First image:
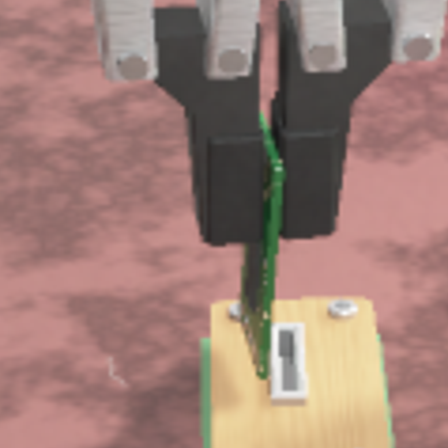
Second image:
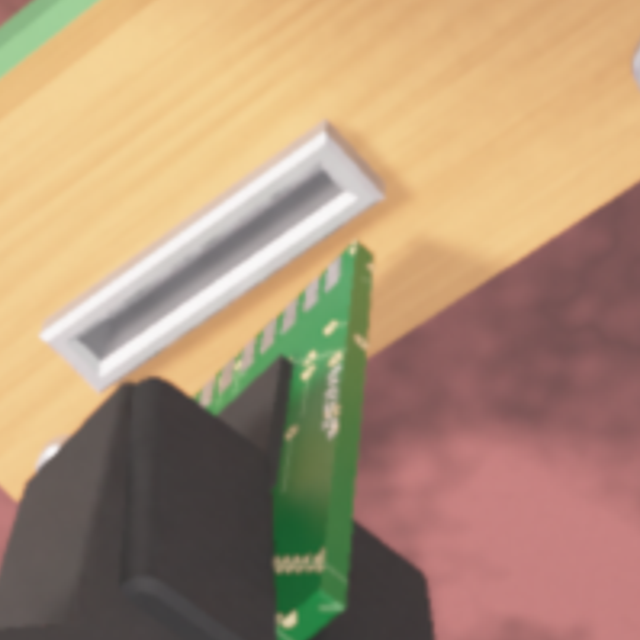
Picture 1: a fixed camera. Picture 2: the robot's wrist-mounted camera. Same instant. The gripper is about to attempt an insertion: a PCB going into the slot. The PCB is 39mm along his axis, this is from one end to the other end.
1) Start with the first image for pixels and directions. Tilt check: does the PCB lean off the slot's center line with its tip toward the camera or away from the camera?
Away
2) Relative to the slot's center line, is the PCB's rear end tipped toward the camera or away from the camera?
Toward
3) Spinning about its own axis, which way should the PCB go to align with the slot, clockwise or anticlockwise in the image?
It should go clockwise.
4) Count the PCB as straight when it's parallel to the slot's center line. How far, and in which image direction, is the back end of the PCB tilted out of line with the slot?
4° to the right
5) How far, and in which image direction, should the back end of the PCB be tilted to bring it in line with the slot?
4° to the left
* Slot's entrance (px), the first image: [286, 357]
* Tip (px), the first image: [252, 348]
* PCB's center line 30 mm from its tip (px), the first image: [264, 188]
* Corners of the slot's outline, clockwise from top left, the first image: [277, 326], [292, 326], [296, 388], [281, 389]
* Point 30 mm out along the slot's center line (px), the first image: [286, 194]
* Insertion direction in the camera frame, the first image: [-0.05, 0.90, 0.43]
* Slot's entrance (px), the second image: [207, 272]
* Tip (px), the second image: [260, 346]
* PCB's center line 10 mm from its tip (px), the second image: [246, 425]
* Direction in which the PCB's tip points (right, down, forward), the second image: [0.09, -0.50, 0.86]
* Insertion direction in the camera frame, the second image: [0.08, -0.56, 0.82]
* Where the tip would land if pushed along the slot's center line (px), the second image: [261, 332]
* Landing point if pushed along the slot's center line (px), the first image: [252, 357]
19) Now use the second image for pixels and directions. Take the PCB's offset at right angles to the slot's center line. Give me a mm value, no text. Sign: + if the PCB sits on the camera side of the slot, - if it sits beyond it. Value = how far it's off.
-3.9
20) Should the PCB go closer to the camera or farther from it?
Closer
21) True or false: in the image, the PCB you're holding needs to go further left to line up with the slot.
True
